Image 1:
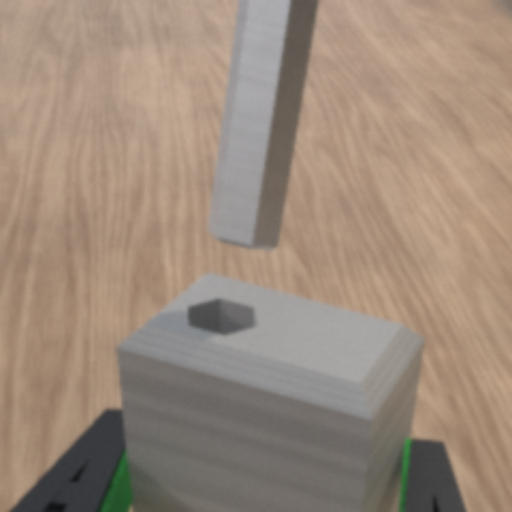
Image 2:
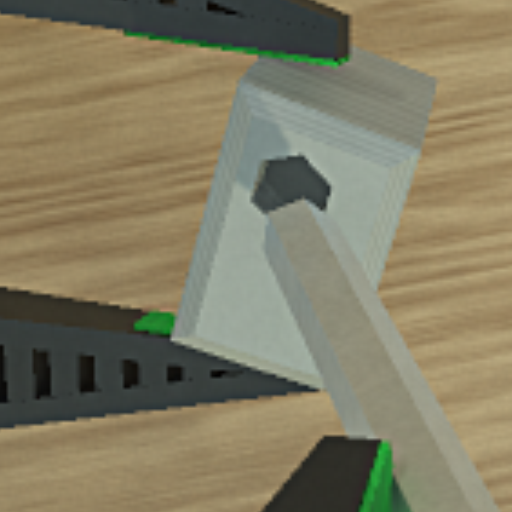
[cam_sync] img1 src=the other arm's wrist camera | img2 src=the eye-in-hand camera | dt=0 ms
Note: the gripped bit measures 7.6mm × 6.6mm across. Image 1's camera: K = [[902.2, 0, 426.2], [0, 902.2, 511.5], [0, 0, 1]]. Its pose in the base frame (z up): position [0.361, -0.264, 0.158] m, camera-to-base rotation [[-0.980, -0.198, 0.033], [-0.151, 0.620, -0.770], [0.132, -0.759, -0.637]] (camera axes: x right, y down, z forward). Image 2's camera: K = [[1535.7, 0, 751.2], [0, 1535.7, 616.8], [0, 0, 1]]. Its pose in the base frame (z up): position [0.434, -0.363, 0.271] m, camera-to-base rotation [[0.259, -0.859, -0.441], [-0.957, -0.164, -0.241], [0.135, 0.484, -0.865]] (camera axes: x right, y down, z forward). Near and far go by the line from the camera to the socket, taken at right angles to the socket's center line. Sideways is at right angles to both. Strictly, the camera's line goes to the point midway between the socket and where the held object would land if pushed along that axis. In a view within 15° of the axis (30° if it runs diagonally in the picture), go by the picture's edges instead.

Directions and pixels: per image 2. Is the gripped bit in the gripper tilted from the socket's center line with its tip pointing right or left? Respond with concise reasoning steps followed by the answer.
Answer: Tip at [298, 233]
50 mm back along its center line: [429, 489]
If it were straight, that would be at [212, 425]
The difference has a component of 225.0 px right
At about 14.41 px/mm, that's 225.0 / 14.41 = 15.6 mm
Its back end leans asin(15.6 / 50) = 18° that way, so its tip points left
Final answer: Left
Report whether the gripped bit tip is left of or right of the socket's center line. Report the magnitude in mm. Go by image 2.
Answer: 2.3 mm right
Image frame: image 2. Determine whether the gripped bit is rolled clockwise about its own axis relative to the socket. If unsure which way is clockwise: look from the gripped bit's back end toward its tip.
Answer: No
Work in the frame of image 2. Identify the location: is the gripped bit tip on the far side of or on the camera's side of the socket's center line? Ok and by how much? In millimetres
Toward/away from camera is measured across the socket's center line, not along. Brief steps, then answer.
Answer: Image 2: tip at [298, 233], socket at [291, 193]
Image 1: tip at [241, 242], socket at [222, 316]
Let g be the gap along the axis, d the offset away from image 2's camera, and s the offset to the right in image 2
s ≈ 2.3 mm
In image 2 it looks 3.1 mm out along the axis: 0.27 g + 0.96 d - 0.02 s = 3.1
In image 1 it looks 7.6 mm out along the axis: 0.88 g - 0.28 d + 0.39 s = 7.6
Solving: g = 7.9 mm, d = 1.0 mm
Final answer: 1.0 mm to the far side
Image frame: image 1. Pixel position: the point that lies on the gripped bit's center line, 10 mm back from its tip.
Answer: [257, 142]
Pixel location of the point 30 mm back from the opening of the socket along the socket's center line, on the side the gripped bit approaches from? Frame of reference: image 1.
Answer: [217, 9]
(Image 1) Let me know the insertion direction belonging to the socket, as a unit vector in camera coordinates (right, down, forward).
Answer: [-0.13, 0.76, 0.64]
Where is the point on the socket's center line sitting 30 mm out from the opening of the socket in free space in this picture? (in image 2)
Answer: [246, 280]
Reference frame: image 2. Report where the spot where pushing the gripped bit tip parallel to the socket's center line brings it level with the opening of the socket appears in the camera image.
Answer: [308, 213]
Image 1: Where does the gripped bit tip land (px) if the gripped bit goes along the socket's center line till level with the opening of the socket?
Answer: [241, 311]
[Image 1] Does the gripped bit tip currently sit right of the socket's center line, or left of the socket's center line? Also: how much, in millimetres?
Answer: 2.1 mm right
